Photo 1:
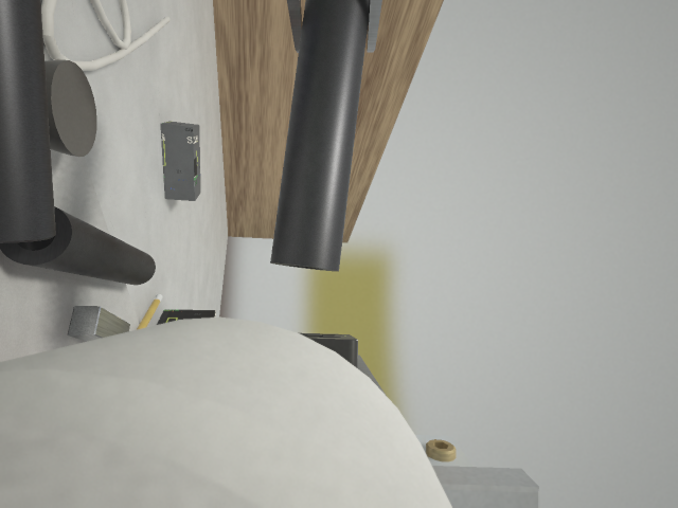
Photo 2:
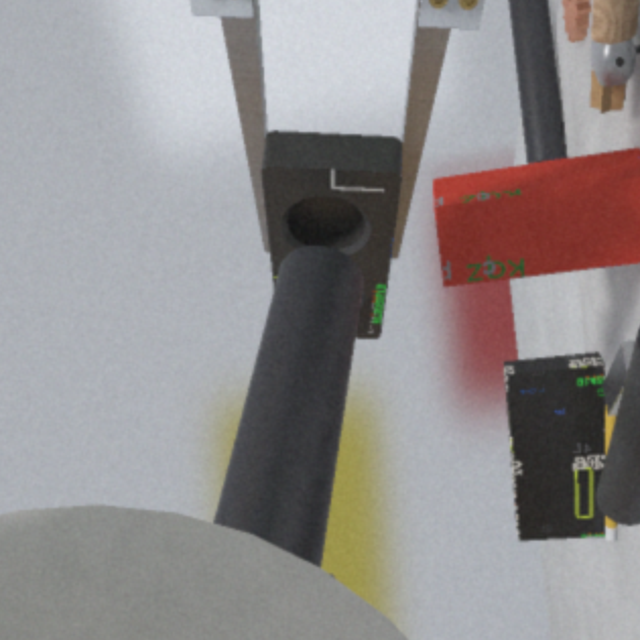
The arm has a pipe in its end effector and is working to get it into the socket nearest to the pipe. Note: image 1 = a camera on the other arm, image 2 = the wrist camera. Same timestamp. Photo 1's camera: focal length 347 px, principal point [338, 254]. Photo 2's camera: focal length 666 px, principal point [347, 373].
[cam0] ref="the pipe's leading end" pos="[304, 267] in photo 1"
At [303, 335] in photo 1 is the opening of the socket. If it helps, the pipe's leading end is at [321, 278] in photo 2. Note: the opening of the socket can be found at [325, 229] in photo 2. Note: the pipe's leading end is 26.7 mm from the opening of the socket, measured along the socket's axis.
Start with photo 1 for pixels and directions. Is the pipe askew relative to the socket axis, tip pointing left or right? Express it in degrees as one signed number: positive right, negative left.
-4
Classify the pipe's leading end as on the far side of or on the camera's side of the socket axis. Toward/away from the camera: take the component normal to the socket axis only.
camera's side
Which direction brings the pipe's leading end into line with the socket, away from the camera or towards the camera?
away
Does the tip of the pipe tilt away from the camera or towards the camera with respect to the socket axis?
away
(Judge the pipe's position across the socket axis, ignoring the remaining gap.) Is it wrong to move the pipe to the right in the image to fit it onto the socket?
No
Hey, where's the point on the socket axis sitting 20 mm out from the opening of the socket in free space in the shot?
[305, 286]
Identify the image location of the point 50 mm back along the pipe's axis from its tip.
[320, 146]
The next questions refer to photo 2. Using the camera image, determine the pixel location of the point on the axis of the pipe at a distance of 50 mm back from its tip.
[295, 406]
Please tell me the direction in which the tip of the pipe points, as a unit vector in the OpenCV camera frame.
[0.12, -0.79, 0.60]
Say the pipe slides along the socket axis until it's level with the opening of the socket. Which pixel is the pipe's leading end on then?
[325, 215]
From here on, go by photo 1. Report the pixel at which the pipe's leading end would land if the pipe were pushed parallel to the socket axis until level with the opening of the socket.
[301, 336]
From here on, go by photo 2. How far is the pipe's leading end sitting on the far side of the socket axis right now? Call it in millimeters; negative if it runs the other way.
-6.8
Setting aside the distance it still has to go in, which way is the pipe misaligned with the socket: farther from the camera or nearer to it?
Nearer
